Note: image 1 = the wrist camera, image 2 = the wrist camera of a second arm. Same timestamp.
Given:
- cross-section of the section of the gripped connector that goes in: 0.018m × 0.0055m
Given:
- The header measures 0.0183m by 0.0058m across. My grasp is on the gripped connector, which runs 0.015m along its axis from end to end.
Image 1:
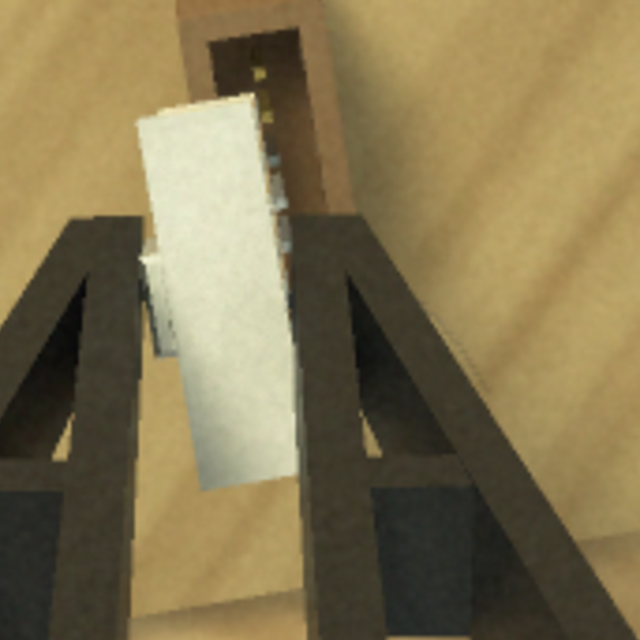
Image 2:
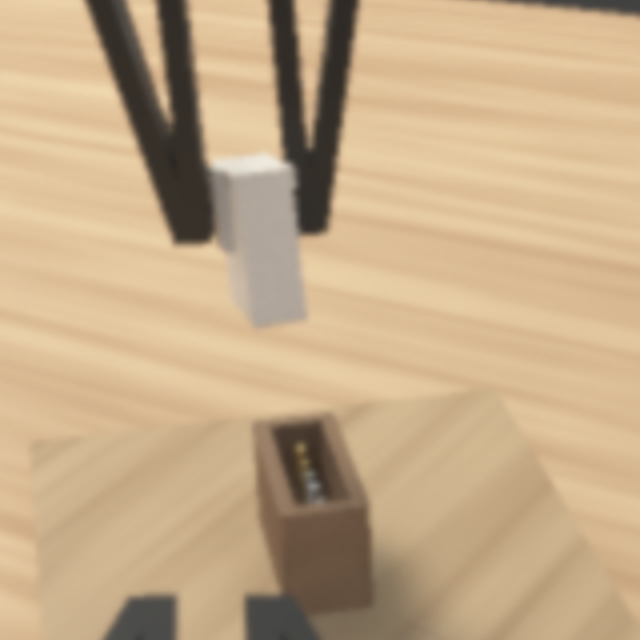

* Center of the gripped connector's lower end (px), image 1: [234, 254]
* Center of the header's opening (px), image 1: [275, 169]
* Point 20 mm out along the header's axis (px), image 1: [296, 290]
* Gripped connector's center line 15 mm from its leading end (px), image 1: [226, 294]
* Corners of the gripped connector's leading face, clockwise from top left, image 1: [160, 109], [254, 92], [308, 400], [214, 416]
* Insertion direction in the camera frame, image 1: [-0.07, -0.22, 0.97]
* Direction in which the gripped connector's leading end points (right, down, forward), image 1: [0.00, 0.02, 1.00]
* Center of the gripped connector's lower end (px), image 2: [268, 312]
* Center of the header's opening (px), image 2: [308, 461]
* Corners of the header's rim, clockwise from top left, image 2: [268, 426], [320, 420], [351, 499], [295, 506]
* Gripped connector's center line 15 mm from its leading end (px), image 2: [250, 168]
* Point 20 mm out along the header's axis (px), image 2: [299, 288]
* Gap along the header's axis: 17.0 mm
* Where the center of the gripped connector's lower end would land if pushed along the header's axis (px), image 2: [277, 458]
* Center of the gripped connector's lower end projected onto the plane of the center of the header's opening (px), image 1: [222, 154]
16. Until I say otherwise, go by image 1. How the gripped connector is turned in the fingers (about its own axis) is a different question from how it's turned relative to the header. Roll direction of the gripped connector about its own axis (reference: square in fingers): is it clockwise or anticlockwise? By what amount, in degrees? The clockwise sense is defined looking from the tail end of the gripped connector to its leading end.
Anticlockwise, 10 deg
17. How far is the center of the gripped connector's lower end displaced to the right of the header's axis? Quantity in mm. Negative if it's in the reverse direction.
-3.2
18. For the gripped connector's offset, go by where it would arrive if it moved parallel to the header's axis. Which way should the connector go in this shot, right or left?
It should go right.
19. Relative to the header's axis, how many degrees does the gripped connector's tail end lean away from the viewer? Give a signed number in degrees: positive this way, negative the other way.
-14
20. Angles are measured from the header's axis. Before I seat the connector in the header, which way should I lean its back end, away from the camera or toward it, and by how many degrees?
Away from the camera, by 14 degrees.
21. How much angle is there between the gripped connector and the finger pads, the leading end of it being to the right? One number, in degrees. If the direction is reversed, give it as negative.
2
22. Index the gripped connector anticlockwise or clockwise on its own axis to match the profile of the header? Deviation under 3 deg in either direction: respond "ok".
ok
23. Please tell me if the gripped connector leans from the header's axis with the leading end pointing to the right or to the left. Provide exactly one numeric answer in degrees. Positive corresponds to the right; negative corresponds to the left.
2
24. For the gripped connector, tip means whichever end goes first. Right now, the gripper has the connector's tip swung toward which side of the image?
Right
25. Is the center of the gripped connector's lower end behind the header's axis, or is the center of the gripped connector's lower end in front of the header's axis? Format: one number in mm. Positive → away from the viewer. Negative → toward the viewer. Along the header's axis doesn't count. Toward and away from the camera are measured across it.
-1.5
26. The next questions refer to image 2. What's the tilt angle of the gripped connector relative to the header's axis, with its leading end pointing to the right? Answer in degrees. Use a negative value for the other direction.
4
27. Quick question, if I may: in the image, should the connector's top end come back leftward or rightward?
It should come back 4° rightward.
